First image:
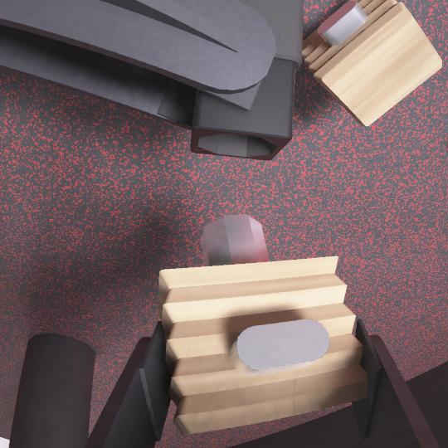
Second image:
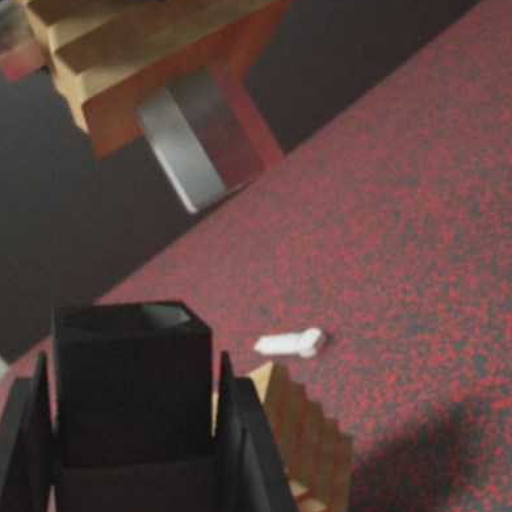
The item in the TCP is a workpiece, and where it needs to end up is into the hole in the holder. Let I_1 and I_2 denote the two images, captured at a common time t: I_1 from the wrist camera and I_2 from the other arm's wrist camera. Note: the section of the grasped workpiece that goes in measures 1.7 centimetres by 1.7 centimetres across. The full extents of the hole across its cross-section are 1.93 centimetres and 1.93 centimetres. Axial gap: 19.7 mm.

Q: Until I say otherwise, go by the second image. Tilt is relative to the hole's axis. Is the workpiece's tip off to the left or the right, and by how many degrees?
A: The right, 28°
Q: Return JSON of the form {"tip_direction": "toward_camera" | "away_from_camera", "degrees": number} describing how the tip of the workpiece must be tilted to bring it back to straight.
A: {"tip_direction": "away_from_camera", "degrees": 5}
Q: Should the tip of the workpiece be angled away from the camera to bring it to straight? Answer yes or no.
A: yes
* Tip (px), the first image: (230, 229)
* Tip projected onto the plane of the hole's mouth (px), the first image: (235, 164)
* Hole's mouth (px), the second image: (125, 317)
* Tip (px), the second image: (237, 187)
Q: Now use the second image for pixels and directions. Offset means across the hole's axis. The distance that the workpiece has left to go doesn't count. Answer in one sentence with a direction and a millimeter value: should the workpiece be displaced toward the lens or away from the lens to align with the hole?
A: It should be displaced 6.2 mm toward the lens.
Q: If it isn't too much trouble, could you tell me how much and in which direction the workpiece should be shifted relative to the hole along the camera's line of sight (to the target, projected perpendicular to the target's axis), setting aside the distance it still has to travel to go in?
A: 6.2 mm toward the camera
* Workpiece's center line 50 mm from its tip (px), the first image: (264, 401)
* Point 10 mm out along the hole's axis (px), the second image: (122, 254)
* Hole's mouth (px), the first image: (236, 146)
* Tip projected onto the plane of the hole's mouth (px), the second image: (240, 305)
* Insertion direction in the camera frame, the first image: [0.07, -0.99, 0.07]
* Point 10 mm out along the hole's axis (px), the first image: (233, 185)
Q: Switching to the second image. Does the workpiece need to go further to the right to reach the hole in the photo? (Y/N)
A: N
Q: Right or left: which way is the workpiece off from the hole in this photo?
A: It's off to the right.
